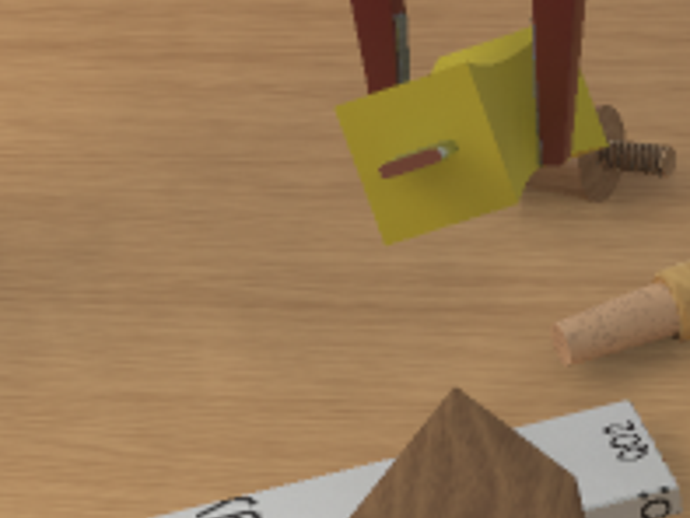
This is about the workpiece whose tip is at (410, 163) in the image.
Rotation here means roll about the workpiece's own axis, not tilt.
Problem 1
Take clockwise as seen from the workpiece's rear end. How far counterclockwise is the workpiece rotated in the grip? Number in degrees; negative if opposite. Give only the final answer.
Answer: -18.4
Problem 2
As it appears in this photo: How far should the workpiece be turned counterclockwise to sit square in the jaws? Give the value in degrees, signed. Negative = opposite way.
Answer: -18.4
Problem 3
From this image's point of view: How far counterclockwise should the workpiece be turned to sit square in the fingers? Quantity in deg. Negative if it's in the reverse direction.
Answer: -18.4
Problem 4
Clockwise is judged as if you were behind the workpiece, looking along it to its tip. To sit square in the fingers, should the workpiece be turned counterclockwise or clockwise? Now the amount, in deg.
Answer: 18.4 deg counterclockwise
